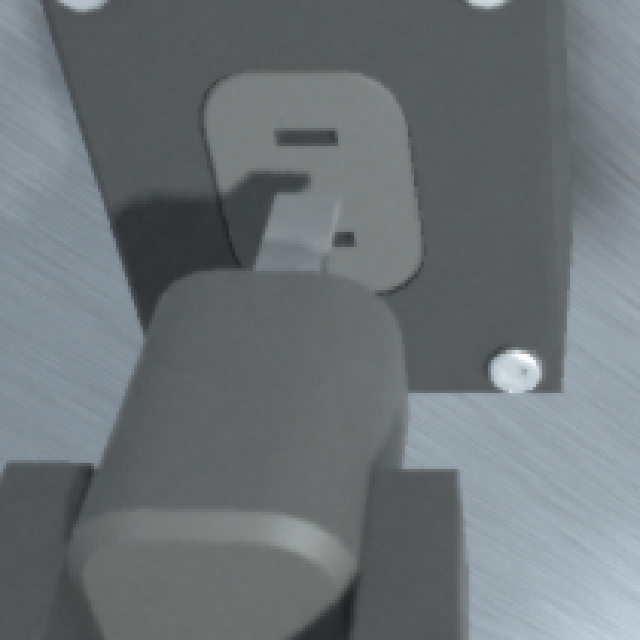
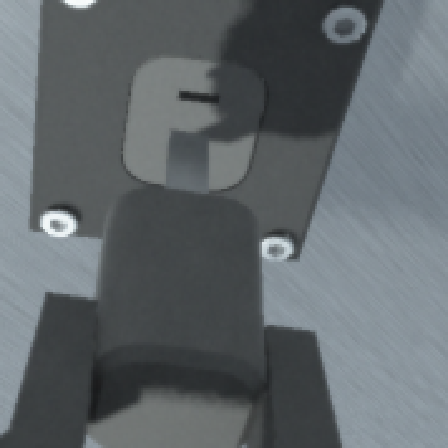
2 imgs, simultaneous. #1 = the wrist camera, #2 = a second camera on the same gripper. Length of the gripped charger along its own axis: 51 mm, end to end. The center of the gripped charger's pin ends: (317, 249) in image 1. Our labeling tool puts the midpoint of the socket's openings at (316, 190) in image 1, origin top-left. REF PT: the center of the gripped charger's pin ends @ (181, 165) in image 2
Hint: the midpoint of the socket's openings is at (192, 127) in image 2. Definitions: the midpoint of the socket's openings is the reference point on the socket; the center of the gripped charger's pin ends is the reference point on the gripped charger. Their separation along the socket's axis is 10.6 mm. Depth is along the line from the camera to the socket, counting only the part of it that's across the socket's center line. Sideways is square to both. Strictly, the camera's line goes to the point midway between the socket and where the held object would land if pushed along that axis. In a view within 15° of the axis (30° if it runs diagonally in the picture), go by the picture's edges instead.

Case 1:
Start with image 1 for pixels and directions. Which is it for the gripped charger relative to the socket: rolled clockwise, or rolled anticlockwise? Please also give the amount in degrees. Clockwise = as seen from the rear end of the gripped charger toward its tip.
Clockwise, 2°
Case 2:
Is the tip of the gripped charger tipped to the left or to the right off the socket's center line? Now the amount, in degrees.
Left, 2°
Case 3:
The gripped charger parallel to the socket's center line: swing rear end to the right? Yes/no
No
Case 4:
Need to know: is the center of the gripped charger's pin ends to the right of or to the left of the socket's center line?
Right
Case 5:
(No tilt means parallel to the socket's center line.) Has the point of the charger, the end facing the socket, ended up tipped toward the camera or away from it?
Toward the camera
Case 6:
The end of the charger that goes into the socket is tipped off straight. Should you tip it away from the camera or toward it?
away
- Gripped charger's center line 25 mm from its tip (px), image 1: (277, 408)
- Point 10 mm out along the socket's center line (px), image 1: (299, 240)
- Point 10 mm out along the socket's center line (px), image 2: (192, 168)
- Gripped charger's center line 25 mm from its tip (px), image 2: (177, 275)
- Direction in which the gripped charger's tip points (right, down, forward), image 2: [0.02, -0.77, 0.64]
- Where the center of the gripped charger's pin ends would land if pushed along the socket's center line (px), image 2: (182, 122)
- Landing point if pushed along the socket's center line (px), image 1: (334, 196)
